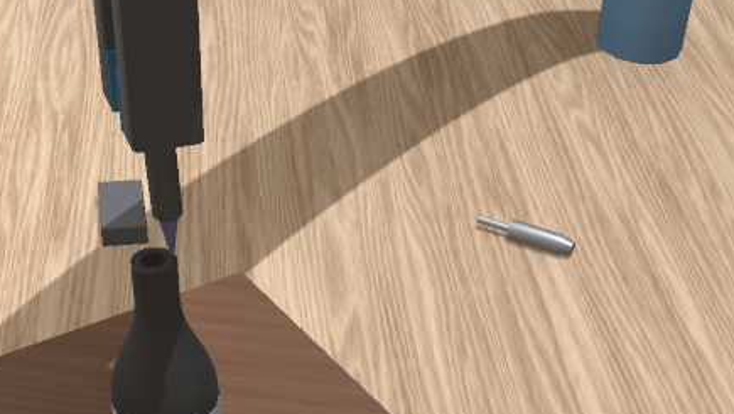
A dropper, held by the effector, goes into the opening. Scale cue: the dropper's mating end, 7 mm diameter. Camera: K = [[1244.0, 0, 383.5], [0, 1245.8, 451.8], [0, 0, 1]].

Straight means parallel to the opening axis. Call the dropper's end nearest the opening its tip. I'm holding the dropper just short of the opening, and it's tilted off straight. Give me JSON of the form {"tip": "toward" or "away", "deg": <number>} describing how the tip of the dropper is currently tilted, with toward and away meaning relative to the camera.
{"tip": "away", "deg": 6}
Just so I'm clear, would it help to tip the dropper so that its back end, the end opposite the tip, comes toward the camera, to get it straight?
No
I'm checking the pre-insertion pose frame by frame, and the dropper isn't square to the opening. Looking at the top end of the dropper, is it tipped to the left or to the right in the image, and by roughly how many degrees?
To the left, about 2°
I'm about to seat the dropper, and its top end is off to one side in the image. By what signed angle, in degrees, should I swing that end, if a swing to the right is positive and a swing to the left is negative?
2°
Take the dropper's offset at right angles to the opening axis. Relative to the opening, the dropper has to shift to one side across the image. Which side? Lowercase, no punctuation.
left
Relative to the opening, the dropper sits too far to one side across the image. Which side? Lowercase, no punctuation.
right
